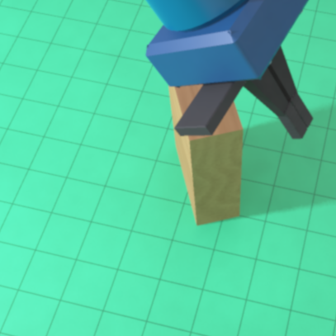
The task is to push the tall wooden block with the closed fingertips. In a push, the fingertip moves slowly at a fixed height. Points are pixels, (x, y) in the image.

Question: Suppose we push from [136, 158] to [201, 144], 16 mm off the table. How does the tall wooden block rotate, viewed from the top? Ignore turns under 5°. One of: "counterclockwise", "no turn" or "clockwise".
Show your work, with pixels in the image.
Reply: In the image, it goes mostly right.
The center of mass is at [204, 139]. Projected to the push's height, it's at [206, 167].
The push's line passes above the center of mass.
Pushing right, above the center of mass, turns it clockwise.
Answer: clockwise
